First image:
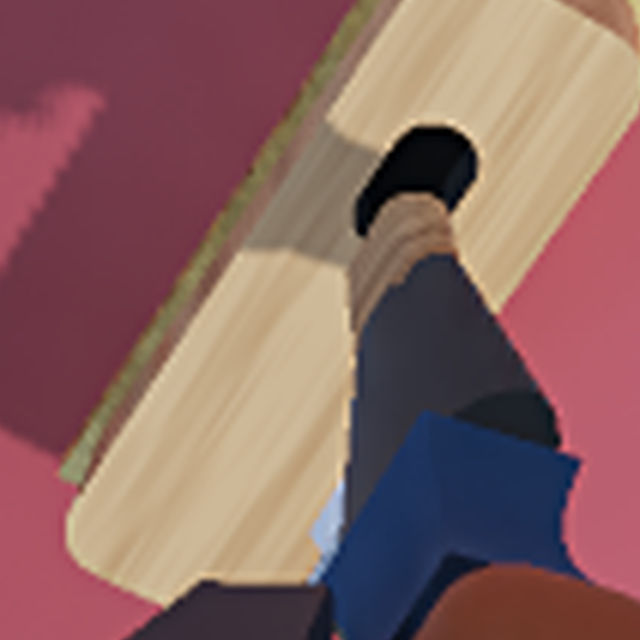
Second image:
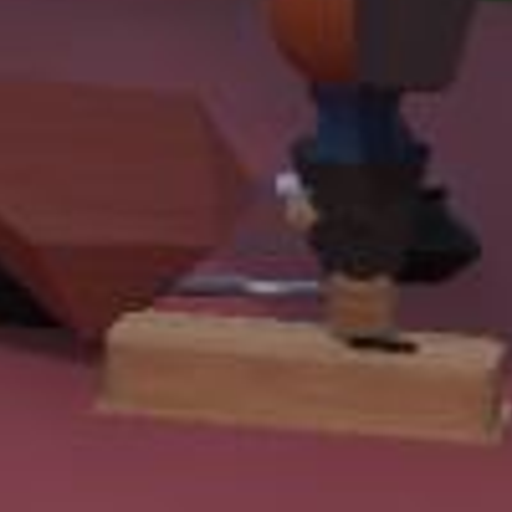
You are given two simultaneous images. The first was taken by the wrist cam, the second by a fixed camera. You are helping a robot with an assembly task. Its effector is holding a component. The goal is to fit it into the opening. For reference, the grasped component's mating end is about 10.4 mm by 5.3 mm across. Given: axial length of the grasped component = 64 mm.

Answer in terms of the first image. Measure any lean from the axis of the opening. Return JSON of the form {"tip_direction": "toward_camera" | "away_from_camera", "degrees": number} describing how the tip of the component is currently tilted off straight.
{"tip_direction": "toward_camera", "degrees": 5}
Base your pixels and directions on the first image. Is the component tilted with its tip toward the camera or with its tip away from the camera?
It's tilted 5° with its tip toward the camera.
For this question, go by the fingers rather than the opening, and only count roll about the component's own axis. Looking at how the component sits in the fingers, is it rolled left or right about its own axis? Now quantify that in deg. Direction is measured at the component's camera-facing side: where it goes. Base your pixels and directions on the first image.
Right, 30°
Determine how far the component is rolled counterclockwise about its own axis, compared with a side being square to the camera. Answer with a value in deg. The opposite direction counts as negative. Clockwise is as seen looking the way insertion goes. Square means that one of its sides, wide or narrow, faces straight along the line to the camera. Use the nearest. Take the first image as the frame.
-35
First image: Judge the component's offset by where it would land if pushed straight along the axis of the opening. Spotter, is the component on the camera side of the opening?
No
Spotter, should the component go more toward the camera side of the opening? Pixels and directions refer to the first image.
Yes
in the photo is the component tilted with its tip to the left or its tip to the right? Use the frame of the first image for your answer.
left
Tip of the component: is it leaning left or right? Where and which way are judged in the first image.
Left.
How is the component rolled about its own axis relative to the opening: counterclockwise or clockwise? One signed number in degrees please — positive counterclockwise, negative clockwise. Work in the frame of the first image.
3
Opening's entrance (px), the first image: (415, 190)
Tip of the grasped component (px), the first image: (397, 246)
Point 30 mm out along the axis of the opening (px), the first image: (383, 408)
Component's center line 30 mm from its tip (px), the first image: (444, 523)
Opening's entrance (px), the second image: (382, 345)
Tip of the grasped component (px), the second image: (362, 325)
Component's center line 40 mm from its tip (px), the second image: (359, 90)
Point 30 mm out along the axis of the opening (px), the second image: (389, 158)
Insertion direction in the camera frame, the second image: [-0.05, 0.96, 0.28]
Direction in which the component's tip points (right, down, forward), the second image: [-0.01, 0.89, 0.46]
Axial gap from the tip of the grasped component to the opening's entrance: 3.2 mm
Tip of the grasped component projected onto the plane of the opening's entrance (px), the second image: (361, 344)
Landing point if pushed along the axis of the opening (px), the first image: (400, 227)
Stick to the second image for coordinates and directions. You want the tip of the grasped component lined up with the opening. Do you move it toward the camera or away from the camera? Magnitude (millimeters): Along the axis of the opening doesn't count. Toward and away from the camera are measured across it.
Away, 0.1 mm
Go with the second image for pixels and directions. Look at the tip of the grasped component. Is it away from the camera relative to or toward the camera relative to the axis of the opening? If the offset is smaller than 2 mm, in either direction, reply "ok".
ok
